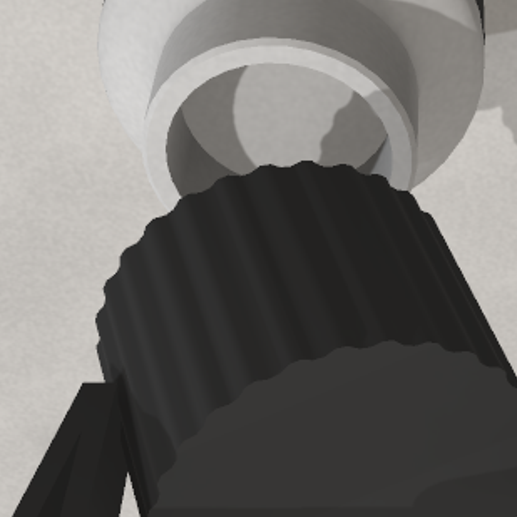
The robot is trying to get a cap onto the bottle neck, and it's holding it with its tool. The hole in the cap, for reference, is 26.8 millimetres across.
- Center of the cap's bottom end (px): (277, 310)
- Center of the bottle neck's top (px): (279, 159)
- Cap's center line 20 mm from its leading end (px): (338, 467)
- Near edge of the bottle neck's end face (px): (293, 47)
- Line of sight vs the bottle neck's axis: 36°
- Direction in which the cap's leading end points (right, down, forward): [-0.33, -0.60, 0.73]
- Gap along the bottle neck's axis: 16.1 mm
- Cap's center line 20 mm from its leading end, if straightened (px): (258, 473)
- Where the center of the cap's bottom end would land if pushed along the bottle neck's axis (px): (290, 201)
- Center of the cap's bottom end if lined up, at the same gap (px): (265, 266)
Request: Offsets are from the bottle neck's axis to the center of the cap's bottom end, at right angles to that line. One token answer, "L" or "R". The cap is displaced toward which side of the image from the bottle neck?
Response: R
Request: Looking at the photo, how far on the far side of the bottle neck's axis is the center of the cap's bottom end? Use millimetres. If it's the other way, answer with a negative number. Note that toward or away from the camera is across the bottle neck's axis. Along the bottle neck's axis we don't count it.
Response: +4.8
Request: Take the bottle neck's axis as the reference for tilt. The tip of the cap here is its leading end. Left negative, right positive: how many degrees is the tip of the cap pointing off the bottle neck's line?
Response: -18°
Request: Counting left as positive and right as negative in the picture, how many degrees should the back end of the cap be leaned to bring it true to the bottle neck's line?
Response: 18°
